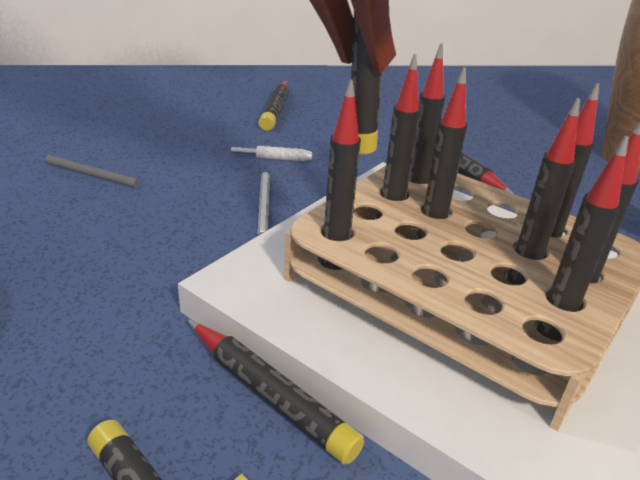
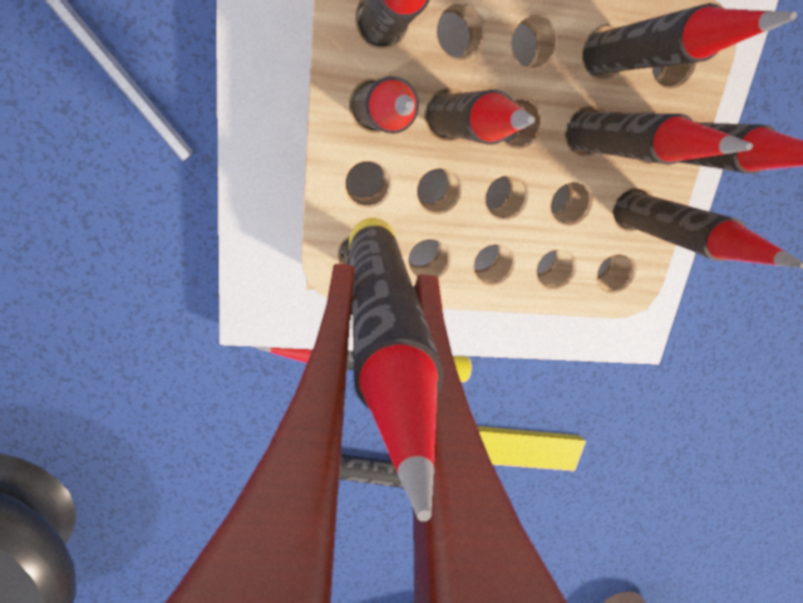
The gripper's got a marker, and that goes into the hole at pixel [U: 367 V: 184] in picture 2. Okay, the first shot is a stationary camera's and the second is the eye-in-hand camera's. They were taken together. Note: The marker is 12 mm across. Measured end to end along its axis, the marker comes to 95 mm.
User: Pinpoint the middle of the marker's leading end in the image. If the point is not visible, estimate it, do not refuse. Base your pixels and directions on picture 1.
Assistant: (362, 149)

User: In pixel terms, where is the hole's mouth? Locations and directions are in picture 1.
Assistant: (367, 211)

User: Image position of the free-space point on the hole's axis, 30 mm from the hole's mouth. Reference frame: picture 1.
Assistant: (374, 152)

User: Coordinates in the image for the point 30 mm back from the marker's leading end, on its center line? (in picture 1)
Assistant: (366, 79)

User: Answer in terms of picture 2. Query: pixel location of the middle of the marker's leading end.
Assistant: (372, 239)

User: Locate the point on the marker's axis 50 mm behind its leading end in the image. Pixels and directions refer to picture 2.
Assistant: (386, 315)

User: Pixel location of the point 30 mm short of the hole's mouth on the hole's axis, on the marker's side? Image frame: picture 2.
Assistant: (376, 199)

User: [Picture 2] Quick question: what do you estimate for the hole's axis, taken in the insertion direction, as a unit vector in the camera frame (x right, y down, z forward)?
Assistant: [-0.13, -0.36, 0.92]

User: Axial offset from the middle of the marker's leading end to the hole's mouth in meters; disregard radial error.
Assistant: 0.0344 m

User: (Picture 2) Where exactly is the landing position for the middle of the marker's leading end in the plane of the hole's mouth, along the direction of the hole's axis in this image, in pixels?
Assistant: (363, 213)

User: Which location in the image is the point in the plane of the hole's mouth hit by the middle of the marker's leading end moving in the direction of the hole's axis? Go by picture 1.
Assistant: (354, 218)

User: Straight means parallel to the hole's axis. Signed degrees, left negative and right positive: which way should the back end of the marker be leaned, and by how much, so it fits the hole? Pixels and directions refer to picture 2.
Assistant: +2°

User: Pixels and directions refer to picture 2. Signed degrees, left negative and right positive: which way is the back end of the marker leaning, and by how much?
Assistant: -2°

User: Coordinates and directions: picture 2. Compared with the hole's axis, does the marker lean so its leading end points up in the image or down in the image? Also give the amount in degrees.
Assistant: Up, 1°

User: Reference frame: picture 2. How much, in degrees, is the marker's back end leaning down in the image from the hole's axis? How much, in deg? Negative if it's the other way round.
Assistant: 1

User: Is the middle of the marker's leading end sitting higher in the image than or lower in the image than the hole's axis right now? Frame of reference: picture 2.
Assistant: Lower

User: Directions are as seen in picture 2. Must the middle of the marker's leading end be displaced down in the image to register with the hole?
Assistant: No
